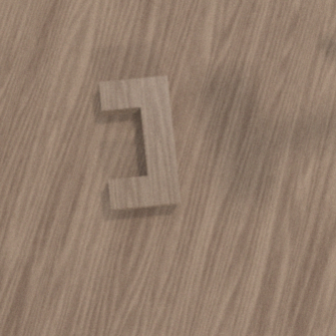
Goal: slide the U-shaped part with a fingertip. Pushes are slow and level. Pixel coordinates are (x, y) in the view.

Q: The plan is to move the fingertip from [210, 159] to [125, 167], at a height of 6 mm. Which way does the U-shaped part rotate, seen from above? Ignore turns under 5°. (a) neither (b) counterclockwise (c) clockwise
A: c
